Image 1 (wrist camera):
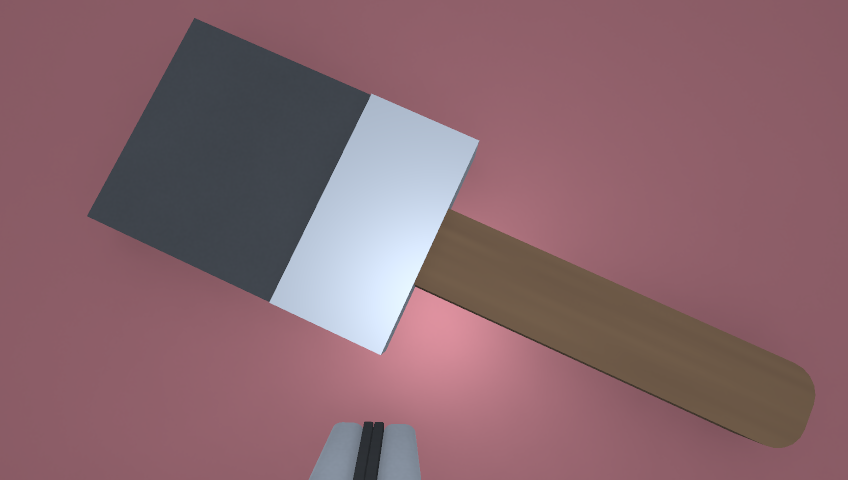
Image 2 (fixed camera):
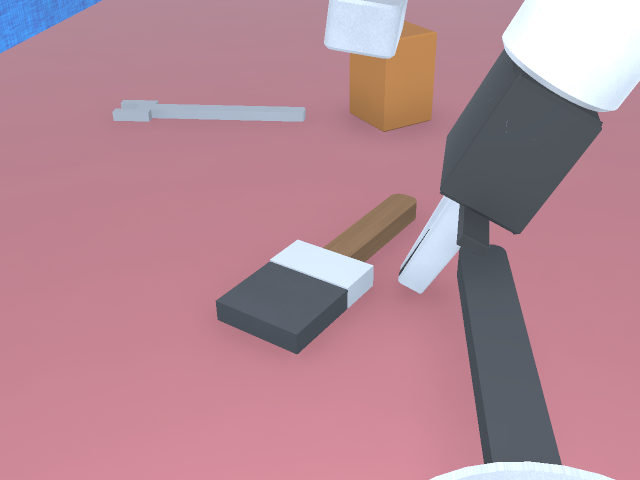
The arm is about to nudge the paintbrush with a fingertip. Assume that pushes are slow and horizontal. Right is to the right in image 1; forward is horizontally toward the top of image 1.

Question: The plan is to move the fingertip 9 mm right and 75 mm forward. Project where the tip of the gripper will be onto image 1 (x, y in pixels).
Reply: [417, 111]

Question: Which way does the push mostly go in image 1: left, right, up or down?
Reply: up

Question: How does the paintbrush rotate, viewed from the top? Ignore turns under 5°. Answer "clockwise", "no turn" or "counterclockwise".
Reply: no turn
